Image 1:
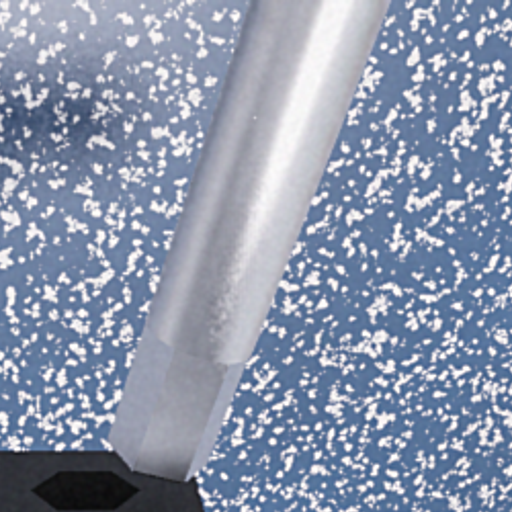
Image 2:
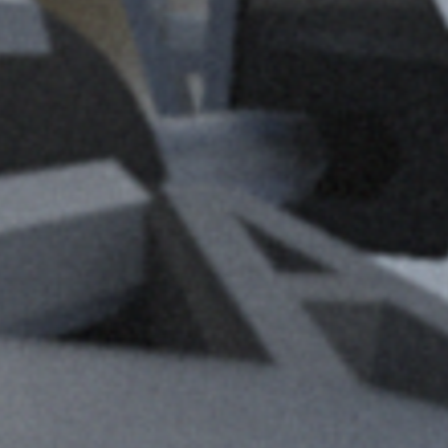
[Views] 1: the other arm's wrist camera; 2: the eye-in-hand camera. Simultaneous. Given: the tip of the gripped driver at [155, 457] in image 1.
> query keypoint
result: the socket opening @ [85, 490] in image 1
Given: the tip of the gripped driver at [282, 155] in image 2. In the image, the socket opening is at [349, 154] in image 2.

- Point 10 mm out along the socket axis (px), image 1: [85, 359]
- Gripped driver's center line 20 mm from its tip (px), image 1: [250, 193]
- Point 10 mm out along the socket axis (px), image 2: [354, 185]
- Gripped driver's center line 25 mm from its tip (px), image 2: [186, 173]
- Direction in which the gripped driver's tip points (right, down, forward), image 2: [0.49, -0.01, 0.87]
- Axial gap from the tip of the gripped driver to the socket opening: 2.6 mm
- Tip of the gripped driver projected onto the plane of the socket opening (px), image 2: [282, 147]
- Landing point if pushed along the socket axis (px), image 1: [154, 490]
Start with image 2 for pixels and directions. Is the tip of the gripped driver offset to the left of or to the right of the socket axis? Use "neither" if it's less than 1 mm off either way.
Left
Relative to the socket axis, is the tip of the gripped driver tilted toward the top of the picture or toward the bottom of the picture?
Down
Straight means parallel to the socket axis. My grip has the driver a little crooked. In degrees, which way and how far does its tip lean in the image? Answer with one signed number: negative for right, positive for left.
-14.8°
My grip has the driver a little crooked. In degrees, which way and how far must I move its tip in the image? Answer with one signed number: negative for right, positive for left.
14.8°
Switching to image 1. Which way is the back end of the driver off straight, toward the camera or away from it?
Toward the camera, by 8.1°.
